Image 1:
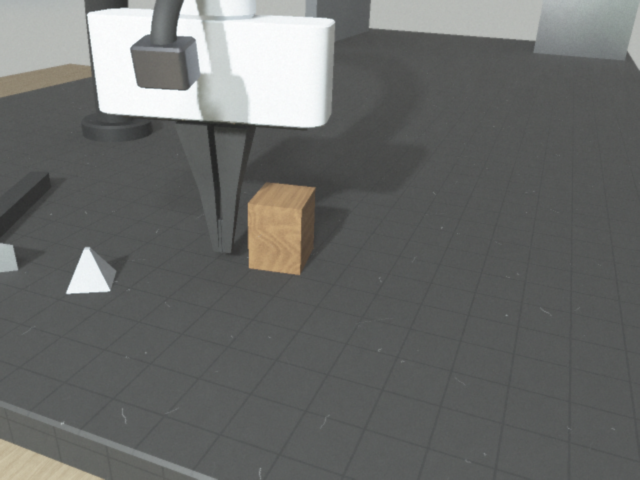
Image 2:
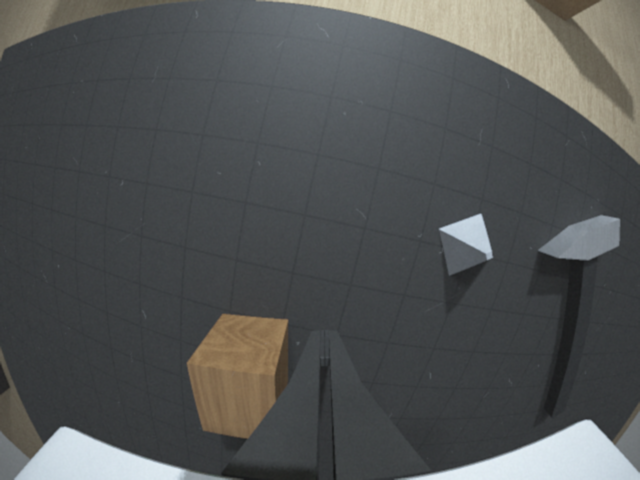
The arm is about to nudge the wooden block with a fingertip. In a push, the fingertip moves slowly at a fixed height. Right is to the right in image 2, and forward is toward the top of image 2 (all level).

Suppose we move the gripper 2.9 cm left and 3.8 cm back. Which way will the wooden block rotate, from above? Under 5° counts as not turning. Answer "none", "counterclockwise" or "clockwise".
clockwise

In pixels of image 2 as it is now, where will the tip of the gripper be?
(277, 383)
